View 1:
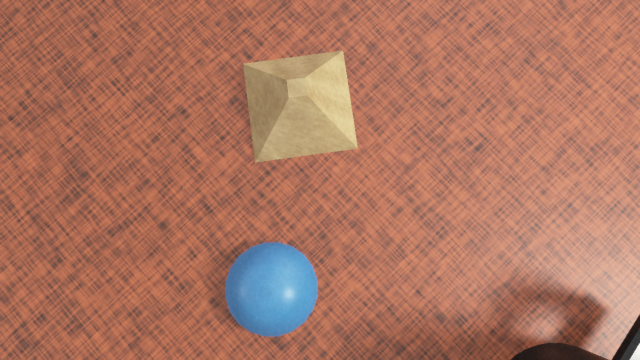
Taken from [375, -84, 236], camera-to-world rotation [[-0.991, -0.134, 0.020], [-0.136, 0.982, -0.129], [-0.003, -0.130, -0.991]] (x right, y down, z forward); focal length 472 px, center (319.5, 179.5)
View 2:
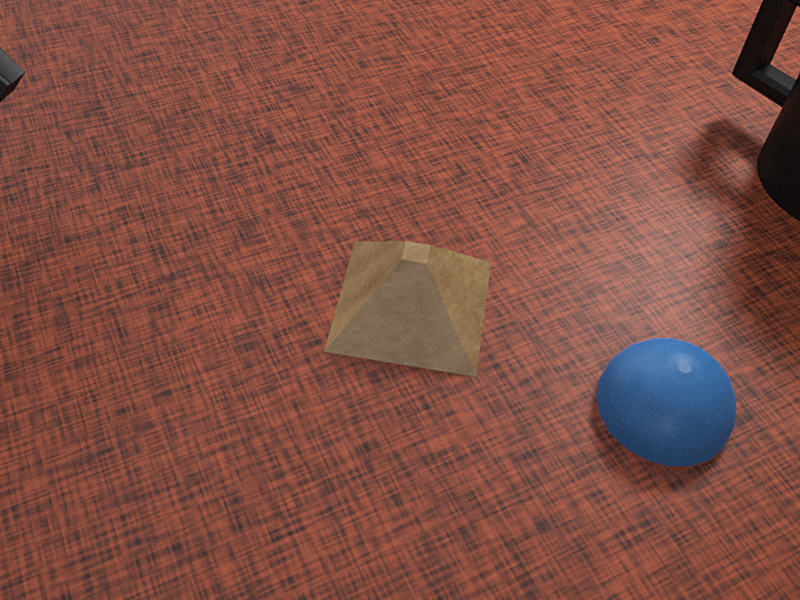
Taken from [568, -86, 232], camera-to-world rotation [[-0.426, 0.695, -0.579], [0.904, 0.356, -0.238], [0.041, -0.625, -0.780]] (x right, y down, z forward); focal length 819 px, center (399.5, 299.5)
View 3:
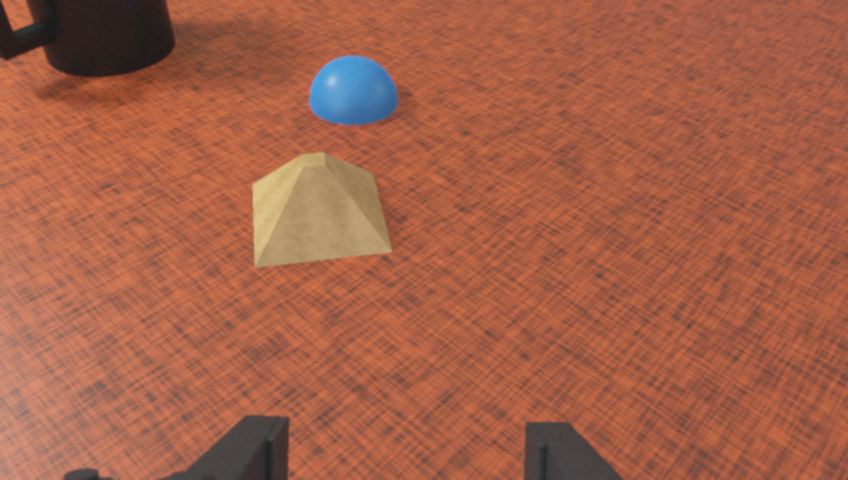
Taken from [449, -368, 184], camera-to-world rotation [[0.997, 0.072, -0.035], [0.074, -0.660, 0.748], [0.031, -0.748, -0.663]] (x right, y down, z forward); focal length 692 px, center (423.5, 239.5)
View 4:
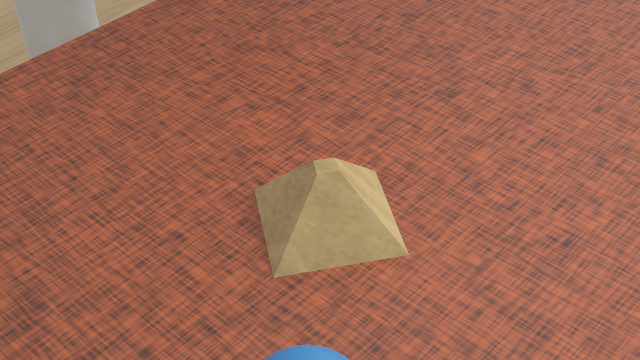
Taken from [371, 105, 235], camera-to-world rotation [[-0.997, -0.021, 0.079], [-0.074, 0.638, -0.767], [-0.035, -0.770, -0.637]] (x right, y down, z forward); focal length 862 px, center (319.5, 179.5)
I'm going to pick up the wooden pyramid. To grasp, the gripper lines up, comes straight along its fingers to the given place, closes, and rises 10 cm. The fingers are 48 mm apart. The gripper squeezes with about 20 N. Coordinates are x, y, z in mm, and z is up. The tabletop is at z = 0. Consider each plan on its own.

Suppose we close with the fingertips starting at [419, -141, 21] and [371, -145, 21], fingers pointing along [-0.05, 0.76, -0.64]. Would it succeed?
No.

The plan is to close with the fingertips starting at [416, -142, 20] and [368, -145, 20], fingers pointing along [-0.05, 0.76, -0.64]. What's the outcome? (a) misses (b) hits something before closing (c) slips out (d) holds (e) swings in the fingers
c
